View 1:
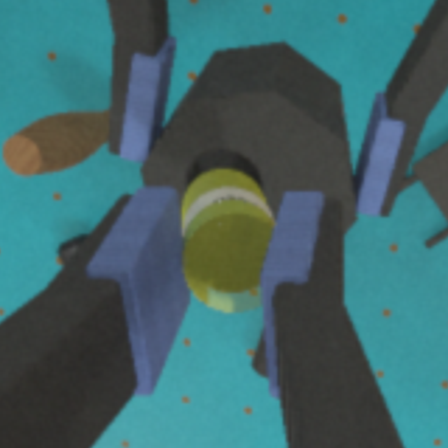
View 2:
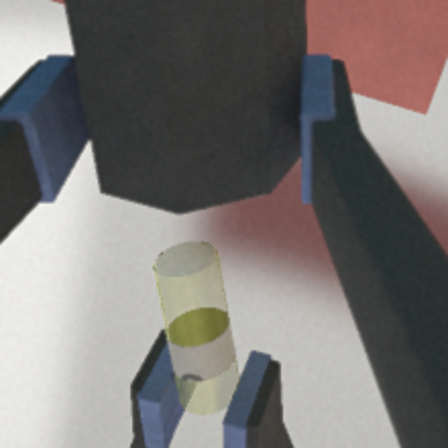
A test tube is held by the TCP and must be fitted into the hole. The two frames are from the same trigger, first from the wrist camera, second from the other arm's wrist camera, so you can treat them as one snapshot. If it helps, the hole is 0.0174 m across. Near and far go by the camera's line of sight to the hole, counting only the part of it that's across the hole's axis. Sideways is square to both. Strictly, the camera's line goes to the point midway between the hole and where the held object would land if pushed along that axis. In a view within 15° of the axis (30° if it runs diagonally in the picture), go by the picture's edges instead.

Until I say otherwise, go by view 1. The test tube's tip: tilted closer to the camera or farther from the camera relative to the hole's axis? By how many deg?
Farther, 11°
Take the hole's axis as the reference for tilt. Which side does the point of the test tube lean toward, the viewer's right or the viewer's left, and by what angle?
The viewer's left, 6°
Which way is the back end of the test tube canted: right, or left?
It's canted right.
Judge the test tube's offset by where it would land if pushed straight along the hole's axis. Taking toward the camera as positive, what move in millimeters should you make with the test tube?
-6 mm
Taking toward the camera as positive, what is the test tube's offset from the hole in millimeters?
6 mm
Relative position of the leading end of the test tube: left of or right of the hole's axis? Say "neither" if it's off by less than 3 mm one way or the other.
neither
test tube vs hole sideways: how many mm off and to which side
1 mm, right
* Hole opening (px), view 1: [224, 186]
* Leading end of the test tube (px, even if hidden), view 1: [224, 208]
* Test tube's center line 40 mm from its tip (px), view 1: [235, 260]
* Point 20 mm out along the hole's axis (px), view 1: [215, 218]
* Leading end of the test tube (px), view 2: [185, 255]
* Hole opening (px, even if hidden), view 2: [172, 151]
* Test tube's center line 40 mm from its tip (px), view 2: [209, 386]
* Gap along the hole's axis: 27 mm
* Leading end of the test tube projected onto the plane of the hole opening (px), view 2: [174, 164]
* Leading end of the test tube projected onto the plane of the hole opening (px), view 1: [236, 165]
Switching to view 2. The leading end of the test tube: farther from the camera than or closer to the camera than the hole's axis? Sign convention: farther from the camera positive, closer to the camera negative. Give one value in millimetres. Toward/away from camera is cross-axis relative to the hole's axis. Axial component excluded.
-6
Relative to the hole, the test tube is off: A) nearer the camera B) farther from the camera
A
